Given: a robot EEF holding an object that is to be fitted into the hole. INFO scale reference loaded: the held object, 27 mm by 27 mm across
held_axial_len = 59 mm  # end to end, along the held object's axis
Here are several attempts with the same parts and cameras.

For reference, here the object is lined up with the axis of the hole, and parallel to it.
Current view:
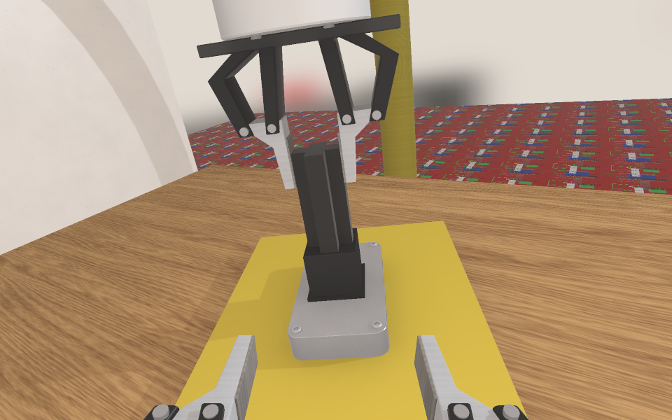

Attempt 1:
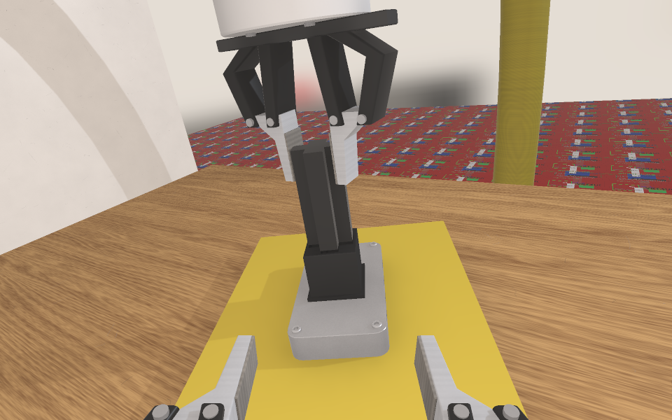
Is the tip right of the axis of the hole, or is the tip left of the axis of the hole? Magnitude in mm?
0.0 mm
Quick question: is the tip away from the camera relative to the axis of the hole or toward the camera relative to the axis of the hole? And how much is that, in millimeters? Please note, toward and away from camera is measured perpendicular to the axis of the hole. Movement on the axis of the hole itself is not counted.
Toward, 0.1 mm
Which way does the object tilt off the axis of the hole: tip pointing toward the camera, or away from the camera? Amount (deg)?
0 deg
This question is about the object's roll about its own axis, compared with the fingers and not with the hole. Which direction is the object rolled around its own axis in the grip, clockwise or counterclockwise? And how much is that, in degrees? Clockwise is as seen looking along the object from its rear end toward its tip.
Counterclockwise, 25 deg
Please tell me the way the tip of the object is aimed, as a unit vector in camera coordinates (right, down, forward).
[0.14, 0.90, 0.40]
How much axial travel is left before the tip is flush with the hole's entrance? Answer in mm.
1.8 mm
